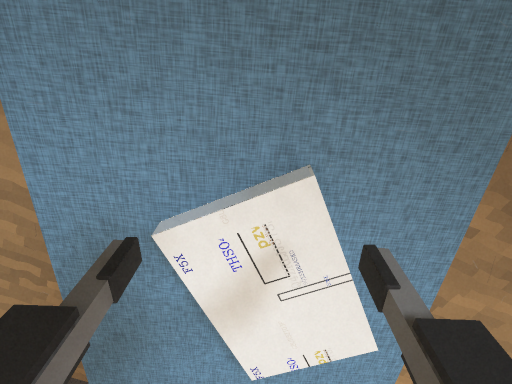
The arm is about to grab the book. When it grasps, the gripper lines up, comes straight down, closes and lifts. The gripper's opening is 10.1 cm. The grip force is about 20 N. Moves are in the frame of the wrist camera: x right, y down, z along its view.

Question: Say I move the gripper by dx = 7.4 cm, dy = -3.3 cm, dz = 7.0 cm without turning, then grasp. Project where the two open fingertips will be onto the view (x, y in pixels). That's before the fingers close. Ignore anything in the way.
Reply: (285, 182) and (428, 186)

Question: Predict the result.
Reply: A finger hits the book on the way in.
